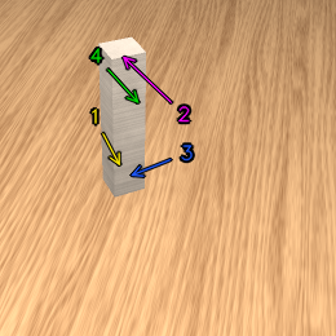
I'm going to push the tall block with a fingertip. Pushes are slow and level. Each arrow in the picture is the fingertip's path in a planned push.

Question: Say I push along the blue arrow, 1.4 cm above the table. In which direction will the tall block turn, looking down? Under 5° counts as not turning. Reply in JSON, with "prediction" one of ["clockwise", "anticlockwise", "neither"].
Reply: {"prediction": "clockwise"}
